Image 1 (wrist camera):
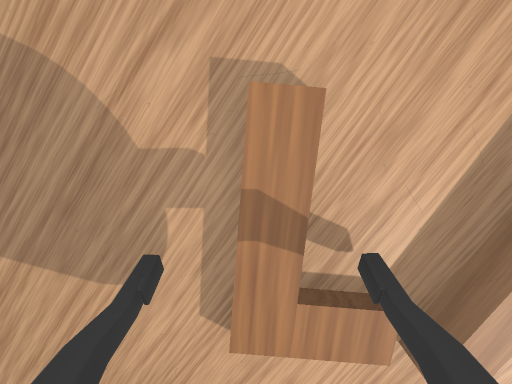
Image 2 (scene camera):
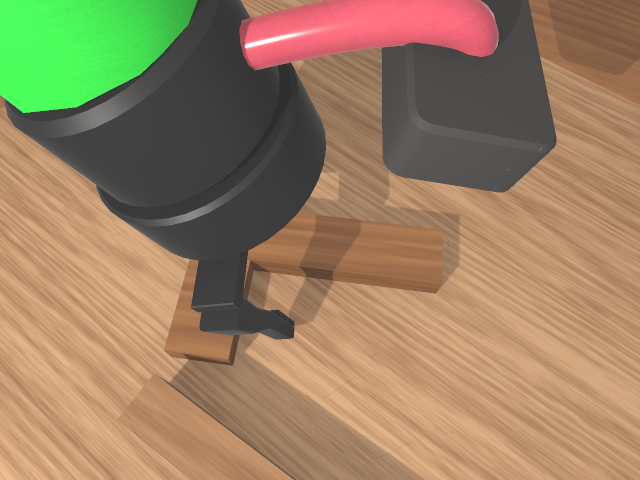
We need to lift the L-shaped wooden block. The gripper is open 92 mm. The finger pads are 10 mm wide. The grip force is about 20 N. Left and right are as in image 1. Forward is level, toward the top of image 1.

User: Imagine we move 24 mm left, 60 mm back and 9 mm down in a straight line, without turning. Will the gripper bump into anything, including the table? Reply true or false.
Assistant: true
